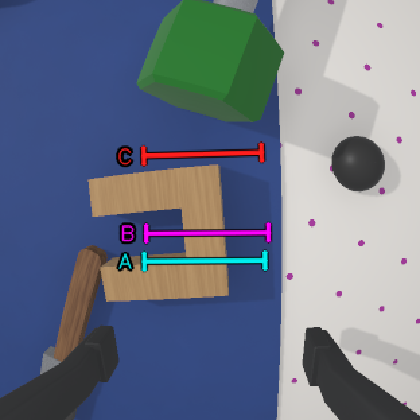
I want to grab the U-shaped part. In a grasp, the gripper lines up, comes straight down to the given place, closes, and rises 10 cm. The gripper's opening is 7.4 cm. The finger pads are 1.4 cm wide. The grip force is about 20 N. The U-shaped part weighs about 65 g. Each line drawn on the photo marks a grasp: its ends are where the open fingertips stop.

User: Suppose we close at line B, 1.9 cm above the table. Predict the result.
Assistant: It's held firmly, and lifts cleanly.
